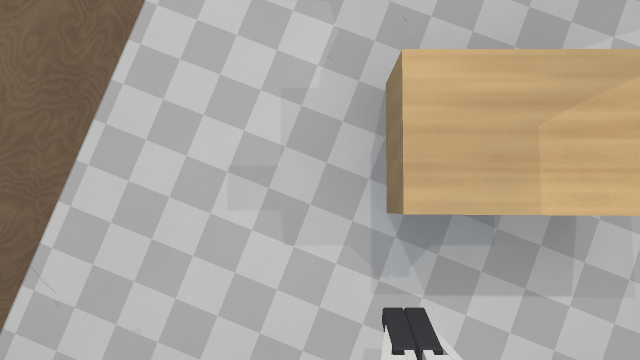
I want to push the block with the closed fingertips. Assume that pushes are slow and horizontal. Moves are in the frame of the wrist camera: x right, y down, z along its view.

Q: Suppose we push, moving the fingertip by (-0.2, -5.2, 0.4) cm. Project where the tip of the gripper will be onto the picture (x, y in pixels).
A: (396, 167)

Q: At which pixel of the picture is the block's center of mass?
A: (498, 140)

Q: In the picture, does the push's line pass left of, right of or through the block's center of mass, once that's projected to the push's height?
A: Left of it

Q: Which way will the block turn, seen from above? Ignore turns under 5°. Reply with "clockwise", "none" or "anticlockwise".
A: clockwise

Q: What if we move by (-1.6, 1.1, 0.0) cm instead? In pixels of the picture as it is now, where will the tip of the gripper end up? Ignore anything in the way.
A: (356, 347)

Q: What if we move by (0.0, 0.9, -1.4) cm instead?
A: (412, 359)

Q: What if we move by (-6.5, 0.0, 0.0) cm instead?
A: (218, 315)
